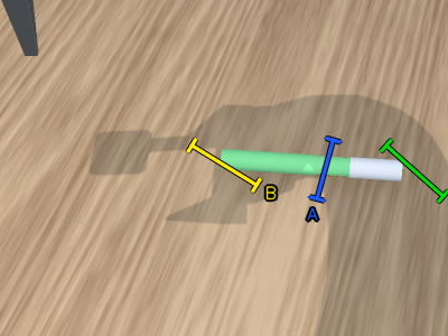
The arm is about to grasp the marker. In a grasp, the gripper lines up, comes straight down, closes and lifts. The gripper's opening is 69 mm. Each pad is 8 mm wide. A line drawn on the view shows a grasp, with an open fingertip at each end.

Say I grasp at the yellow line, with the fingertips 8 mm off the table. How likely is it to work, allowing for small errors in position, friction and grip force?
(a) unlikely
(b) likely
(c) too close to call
a
